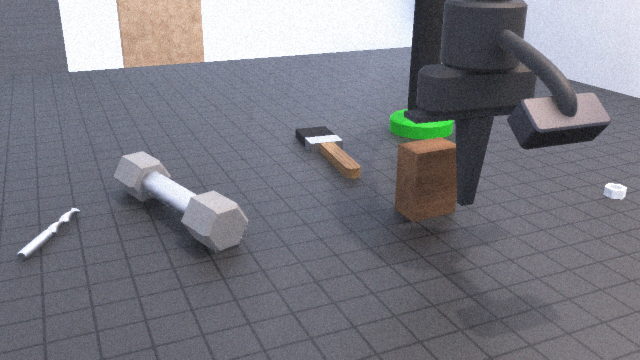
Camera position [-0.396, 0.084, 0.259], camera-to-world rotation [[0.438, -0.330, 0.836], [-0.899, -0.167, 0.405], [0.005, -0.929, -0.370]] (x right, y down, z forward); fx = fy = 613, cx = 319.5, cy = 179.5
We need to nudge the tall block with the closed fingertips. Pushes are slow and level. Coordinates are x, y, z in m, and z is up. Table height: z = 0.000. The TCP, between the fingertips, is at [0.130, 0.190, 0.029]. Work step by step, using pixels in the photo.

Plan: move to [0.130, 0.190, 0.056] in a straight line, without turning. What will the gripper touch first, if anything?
Path of the gripper's tip: [465, 204] to [467, 177]
Height above the table: 0.029 m to 0.056 m
Nothing is in the way.
Answer: Nothing
